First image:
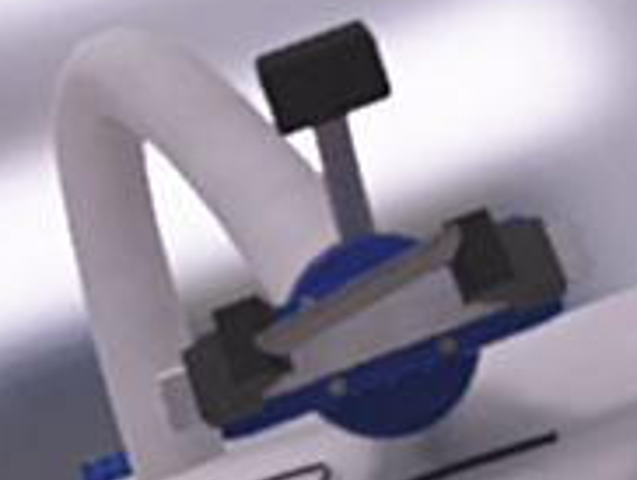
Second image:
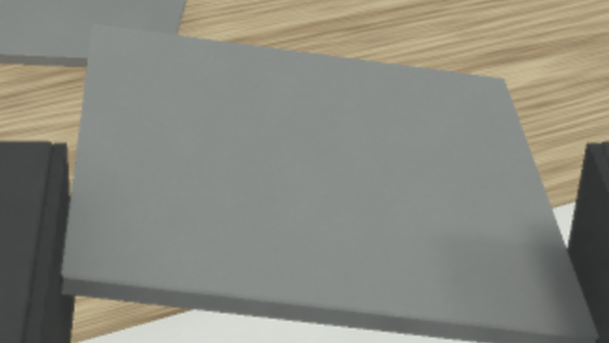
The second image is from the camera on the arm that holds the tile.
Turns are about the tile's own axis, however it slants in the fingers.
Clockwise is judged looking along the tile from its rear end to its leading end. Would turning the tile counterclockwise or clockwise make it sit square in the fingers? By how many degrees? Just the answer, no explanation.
Counterclockwise, 9°

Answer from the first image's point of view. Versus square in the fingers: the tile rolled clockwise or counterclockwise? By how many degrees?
Counterclockwise, 9°

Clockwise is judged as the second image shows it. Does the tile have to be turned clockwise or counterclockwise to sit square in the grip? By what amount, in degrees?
Counterclockwise, 9°
